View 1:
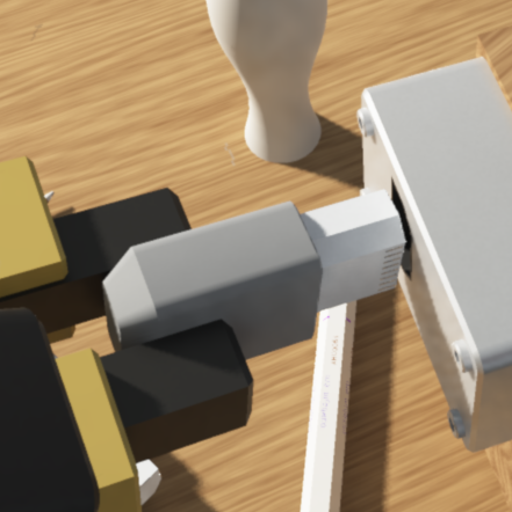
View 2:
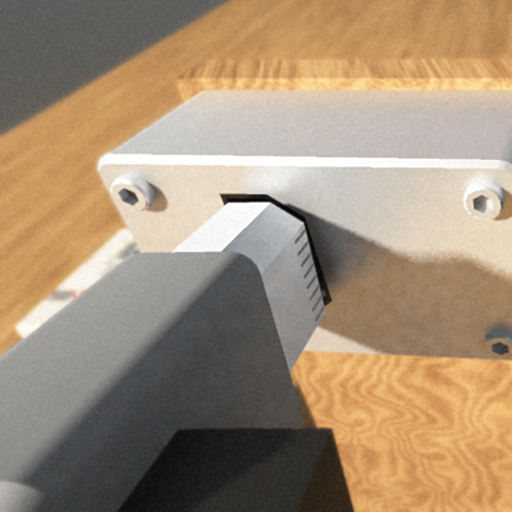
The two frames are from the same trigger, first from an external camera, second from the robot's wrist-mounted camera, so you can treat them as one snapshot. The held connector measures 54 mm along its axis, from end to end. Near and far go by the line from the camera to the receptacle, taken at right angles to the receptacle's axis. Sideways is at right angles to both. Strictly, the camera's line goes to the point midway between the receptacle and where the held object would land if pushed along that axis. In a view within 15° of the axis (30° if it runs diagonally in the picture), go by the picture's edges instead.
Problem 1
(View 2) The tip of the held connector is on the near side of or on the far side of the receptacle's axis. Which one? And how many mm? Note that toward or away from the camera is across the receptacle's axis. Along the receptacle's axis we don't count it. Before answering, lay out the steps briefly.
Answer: View 2: tip at (282, 268), receptacle at (282, 259)
View 1: tip at (390, 243), receptacle at (401, 234)
Let g be the gap along the axis, d the offset away from view 2's camera, and s the offset to the right in view 2
s ≈ 0.8 mm
In view 2 it looks 1.1 mm out along the axis: 0.75 g + 0.66 d = 1.1
In view 1 it looks 2.6 mm out along the axis: 0.98 g + 0.17 d + 0.04 s = 2.6
Solving: g = 2.9 mm, d = -1.6 mm
Answer: Near side, 1.6 mm
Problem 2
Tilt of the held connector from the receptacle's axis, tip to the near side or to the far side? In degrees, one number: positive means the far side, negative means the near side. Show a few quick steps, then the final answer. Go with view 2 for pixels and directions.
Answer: If it were straight, the held connector would be seen about 49° from end-on
It's seen about 41° from end-on
Its tail end leans 49 - 41 = 8° to the near side, so its tip points to the far side
Answer: 8
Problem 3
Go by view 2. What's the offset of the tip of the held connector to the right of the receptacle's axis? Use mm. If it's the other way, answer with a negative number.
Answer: 0.8
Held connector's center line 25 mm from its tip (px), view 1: (266, 282)
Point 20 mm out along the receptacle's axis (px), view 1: (301, 264)
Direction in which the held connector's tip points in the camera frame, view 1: [0.91, -0.25, 0.33]
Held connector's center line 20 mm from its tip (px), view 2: (211, 359)
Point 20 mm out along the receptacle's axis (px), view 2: (208, 359)
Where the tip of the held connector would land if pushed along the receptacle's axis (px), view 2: (291, 257)
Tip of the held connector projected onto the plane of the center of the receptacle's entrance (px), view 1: (404, 239)
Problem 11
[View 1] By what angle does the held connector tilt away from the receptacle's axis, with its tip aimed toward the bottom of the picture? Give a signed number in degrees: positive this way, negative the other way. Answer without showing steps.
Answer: -1
